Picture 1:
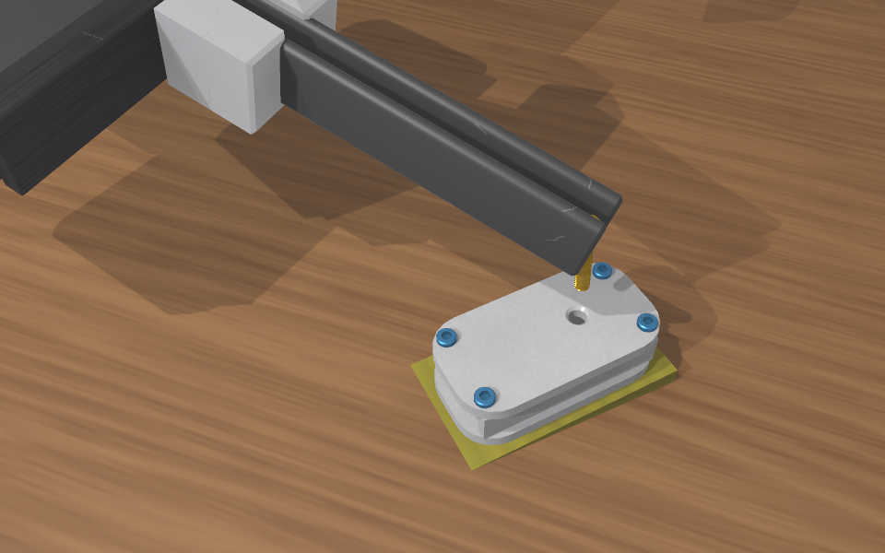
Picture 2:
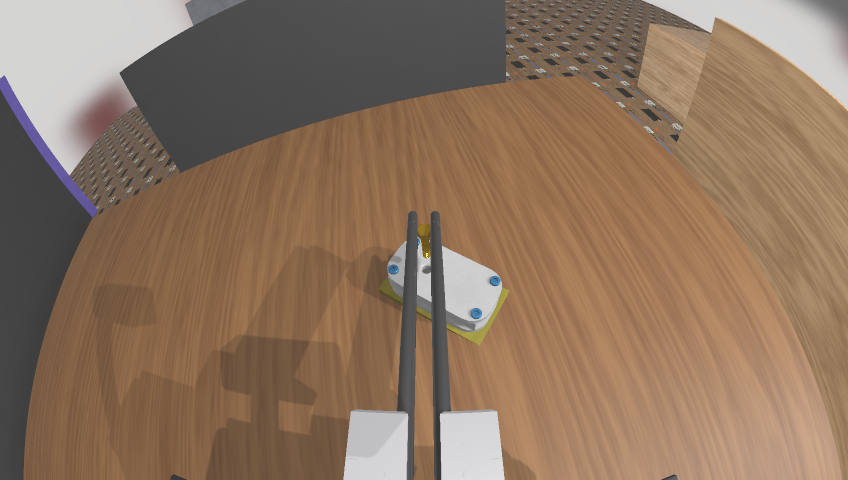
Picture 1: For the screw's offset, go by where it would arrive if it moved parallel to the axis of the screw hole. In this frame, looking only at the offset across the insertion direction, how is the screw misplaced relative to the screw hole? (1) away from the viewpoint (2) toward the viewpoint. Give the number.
2

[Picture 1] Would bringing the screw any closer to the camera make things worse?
Yes
